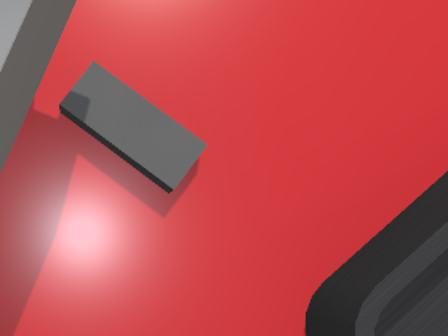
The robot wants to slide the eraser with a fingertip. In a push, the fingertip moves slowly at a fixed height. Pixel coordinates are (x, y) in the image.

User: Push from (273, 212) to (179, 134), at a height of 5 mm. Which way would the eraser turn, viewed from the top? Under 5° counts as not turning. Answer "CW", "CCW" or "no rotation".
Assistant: CCW
